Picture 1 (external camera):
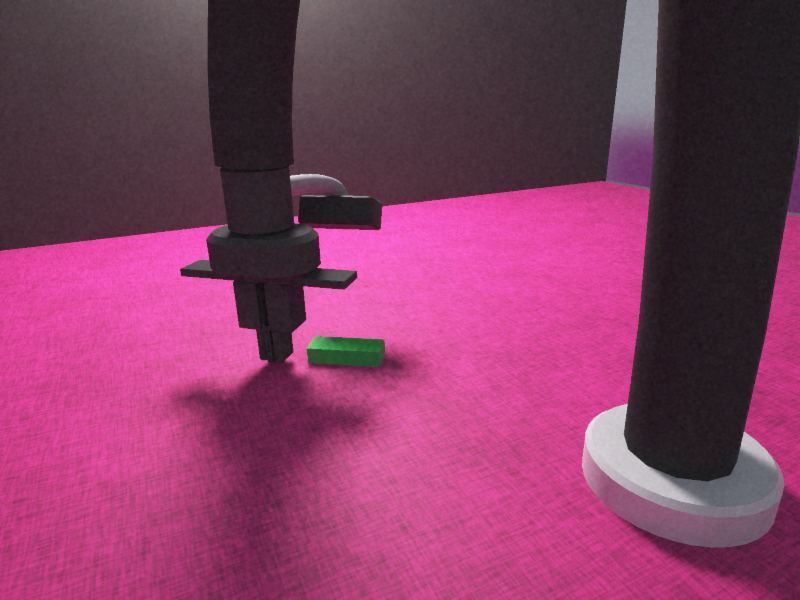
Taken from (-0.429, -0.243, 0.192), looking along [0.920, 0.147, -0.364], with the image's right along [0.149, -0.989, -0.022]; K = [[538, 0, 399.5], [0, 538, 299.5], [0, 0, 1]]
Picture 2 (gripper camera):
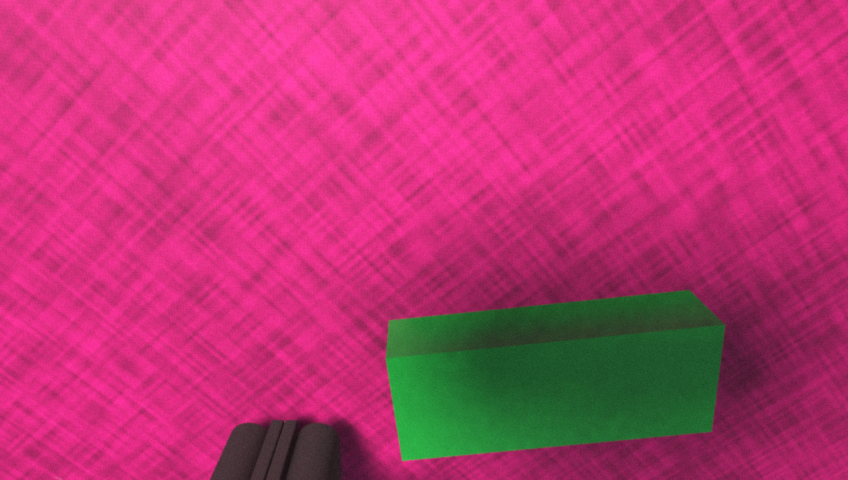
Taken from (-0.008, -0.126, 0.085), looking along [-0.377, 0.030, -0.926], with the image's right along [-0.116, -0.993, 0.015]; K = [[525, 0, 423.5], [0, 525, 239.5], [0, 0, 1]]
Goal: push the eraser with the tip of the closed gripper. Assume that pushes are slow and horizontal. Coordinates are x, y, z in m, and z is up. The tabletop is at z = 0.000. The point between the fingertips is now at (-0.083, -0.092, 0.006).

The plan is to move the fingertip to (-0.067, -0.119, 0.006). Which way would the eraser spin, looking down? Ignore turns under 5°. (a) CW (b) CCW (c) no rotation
a
